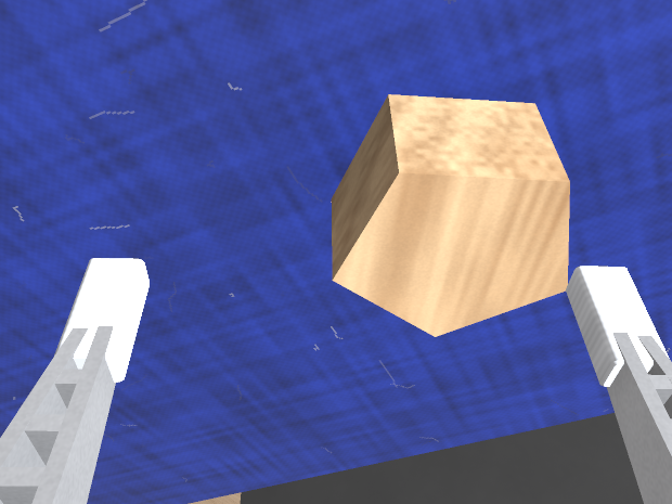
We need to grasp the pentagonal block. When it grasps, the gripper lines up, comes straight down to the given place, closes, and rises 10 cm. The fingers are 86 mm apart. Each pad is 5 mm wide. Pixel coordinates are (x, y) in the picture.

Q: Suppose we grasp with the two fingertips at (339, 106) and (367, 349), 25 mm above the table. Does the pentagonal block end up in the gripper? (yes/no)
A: no
